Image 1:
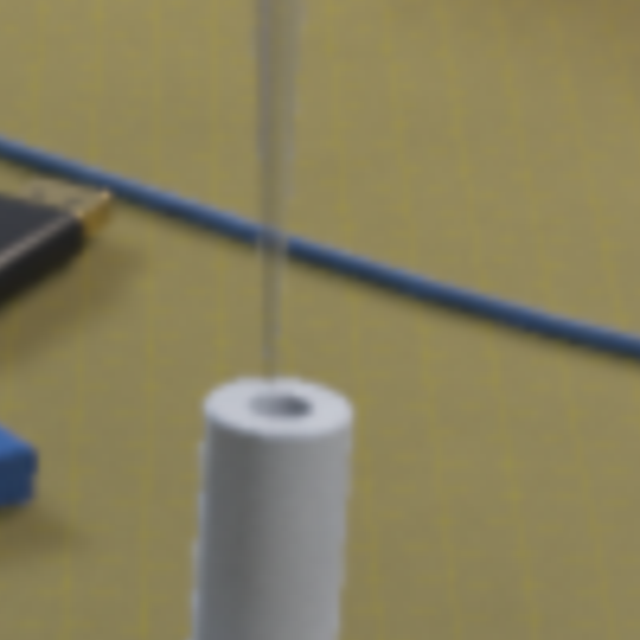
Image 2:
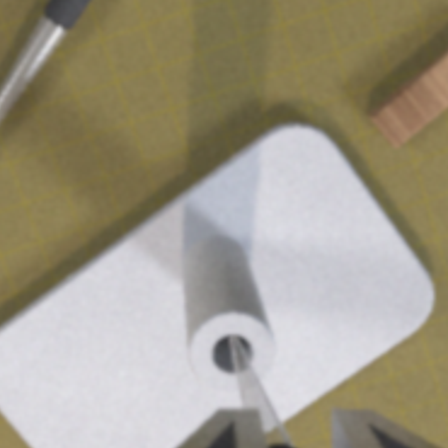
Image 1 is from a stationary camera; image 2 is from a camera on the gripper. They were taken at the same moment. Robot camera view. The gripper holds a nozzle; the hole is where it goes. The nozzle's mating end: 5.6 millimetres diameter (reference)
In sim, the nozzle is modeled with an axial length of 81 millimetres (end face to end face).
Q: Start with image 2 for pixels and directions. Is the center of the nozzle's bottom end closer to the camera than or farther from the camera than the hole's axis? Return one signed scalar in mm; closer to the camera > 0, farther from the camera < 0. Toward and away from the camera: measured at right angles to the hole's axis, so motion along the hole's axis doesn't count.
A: 4.2
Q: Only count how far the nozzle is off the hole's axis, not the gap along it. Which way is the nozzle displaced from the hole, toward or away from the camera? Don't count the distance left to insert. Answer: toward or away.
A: toward
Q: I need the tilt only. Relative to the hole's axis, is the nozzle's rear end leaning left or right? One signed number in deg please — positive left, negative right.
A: -2.5
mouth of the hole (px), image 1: (279, 406)
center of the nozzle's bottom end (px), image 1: (270, 385)
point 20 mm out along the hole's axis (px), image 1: (292, 215)
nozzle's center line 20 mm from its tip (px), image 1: (274, 193)
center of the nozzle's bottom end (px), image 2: (233, 337)
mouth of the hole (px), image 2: (232, 354)
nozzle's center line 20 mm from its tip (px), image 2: (249, 383)
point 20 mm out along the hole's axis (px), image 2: (242, 404)
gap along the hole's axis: 3.7 mm
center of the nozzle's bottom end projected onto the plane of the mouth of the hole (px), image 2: (231, 329)
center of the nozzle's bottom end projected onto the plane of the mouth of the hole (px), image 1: (268, 421)
